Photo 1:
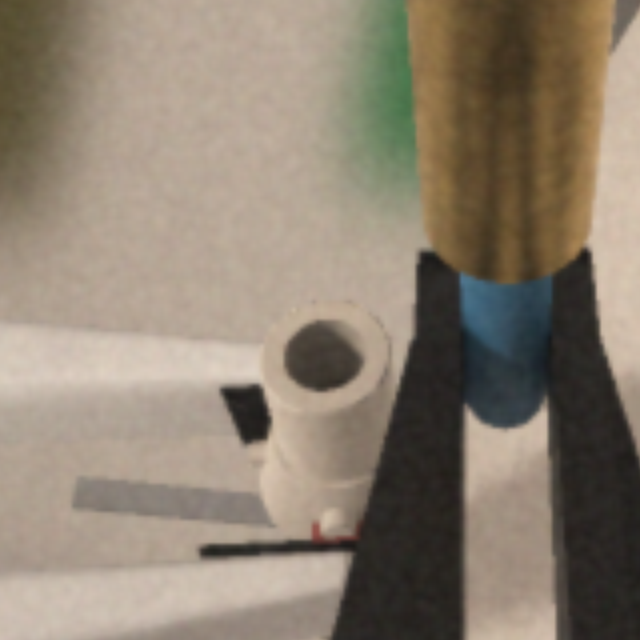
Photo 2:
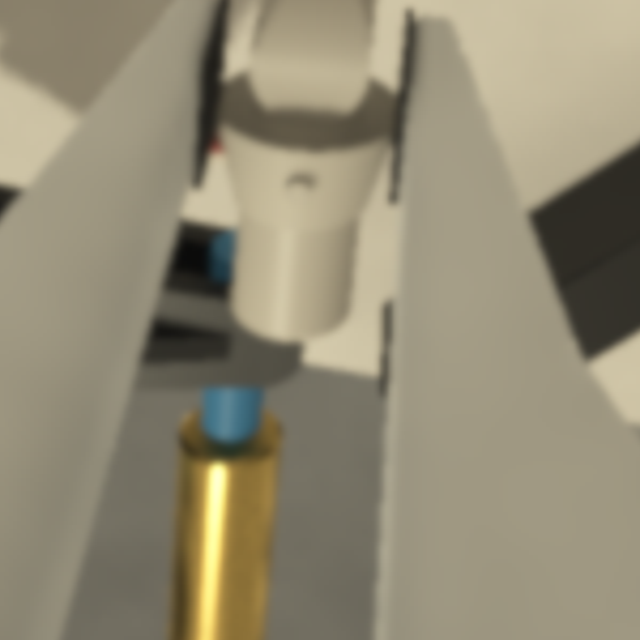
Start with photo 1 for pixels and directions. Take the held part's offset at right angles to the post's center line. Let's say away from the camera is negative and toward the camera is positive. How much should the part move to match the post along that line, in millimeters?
+8 mm
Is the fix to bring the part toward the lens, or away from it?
Toward the lens, 8 mm.
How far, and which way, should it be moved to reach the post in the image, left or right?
15 mm right
